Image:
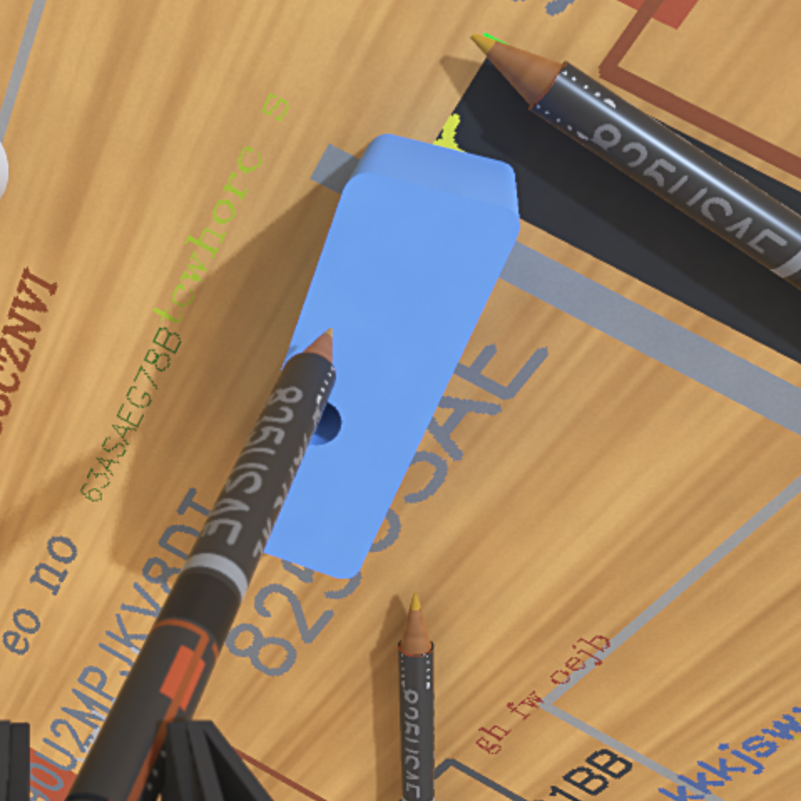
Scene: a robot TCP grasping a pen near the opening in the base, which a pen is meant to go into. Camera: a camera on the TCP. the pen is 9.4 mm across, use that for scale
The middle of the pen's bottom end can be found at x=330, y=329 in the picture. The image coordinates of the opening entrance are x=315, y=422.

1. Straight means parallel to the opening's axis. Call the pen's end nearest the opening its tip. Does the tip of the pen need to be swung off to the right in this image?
No.

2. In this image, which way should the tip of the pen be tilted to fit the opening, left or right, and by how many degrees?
Left, 2 degrees

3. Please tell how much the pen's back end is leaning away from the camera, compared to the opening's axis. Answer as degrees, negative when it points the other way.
10

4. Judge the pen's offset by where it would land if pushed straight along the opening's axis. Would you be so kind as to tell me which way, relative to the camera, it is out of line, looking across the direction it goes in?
Toward the camera

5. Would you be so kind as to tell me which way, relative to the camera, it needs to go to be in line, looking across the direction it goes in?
Away from the camera

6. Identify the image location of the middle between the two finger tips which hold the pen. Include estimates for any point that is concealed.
x=95, y=778

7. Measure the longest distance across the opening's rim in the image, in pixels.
51

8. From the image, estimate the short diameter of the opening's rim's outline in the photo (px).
46

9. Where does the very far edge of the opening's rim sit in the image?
x=307, y=444

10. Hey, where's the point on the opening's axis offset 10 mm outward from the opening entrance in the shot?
x=308, y=442

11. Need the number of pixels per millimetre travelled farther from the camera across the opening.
4.5

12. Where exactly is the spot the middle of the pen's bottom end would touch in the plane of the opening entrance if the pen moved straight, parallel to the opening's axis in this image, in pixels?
x=334, y=318

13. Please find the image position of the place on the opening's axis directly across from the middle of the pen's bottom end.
x=311, y=436
